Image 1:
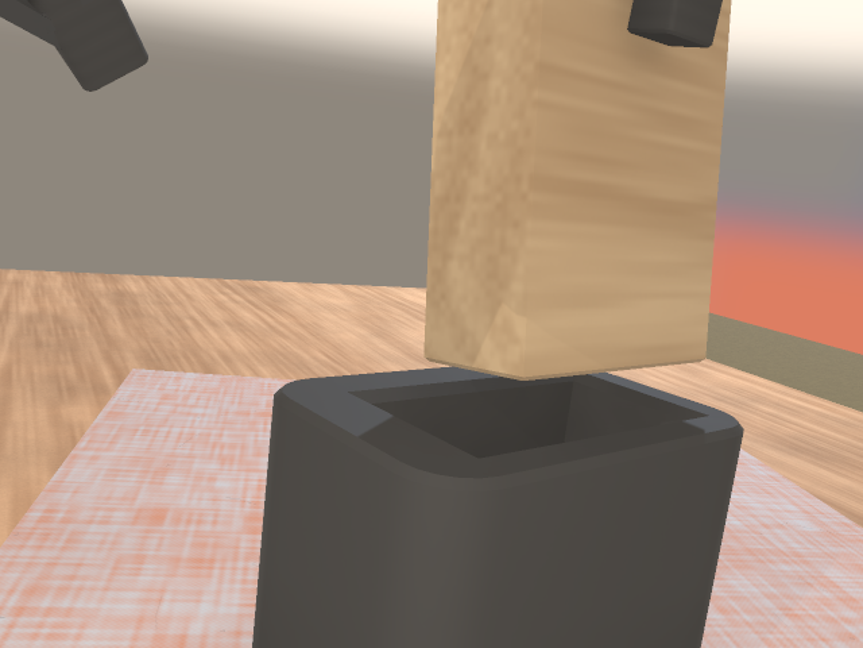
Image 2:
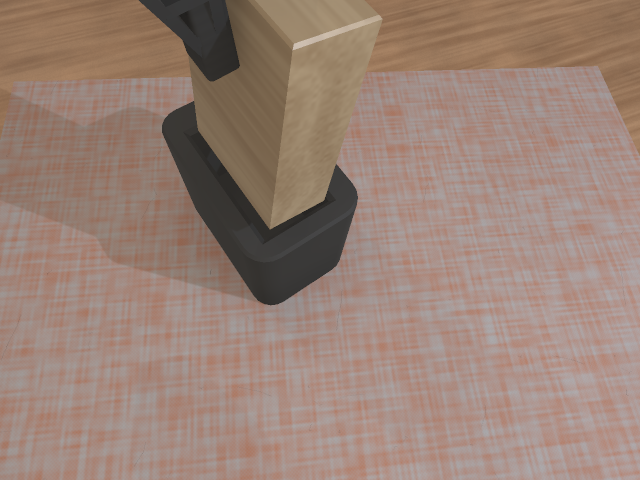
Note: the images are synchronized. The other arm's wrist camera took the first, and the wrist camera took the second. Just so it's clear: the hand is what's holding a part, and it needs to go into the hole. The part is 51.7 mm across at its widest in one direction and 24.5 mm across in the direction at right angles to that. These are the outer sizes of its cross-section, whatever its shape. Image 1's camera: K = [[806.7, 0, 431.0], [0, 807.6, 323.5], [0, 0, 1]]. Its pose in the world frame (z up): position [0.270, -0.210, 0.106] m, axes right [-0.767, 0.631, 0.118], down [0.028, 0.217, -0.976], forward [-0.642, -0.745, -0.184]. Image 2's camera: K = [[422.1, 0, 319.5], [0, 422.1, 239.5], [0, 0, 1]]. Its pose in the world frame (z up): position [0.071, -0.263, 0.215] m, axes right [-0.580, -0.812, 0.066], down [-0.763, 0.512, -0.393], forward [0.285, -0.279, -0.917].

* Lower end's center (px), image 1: [571, 361]
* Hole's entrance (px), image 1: [536, 404]
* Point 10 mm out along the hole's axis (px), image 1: [544, 352]
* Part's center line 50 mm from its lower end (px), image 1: [586, 89]
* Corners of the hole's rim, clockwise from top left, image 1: [362, 394], [575, 372], [695, 413], [479, 452]
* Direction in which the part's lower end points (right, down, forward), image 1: [-0.04, 0.99, 0.09]
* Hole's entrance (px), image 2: [257, 165]
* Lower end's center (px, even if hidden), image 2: [259, 165]
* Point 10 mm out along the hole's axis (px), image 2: [255, 150]
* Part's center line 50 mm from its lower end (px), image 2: [266, 59]
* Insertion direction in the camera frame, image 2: [-0.07, 0.39, 0.92]
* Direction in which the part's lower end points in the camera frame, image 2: [-0.16, 0.45, 0.88]
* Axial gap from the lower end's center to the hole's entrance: 8 mm
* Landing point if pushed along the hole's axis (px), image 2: [261, 177]
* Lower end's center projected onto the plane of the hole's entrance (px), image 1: [564, 404]
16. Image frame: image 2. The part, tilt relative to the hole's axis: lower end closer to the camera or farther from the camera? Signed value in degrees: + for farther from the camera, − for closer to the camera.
-3
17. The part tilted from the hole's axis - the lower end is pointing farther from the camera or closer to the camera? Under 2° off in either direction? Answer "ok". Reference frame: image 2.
Closer
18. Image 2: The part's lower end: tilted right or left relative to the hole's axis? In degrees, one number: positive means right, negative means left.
-6
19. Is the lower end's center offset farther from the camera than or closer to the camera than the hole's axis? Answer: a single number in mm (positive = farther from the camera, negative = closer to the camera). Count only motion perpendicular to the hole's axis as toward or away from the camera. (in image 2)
-6
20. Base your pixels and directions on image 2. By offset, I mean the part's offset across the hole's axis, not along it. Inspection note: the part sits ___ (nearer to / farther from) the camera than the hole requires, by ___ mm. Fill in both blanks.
Nearer to, 6 mm
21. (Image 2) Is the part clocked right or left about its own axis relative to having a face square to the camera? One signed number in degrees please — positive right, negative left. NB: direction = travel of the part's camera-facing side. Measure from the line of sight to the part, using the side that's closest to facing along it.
35
